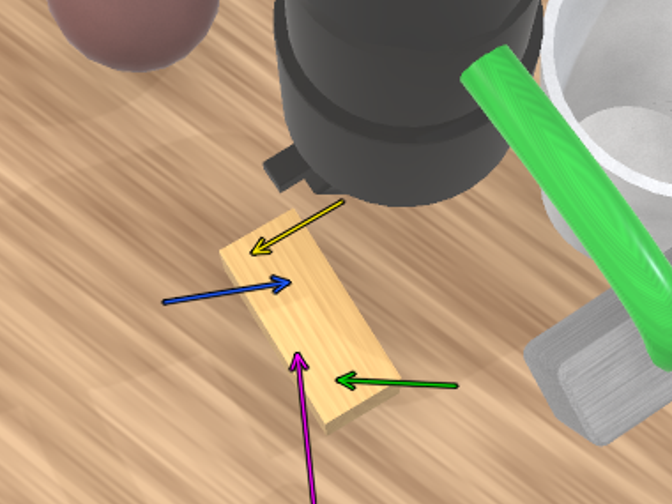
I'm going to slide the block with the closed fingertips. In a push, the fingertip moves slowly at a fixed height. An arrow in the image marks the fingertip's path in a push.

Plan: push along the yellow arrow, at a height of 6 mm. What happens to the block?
It slides, and turns counterclockwise by about 40° (seen from above).

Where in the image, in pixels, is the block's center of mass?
(310, 322)
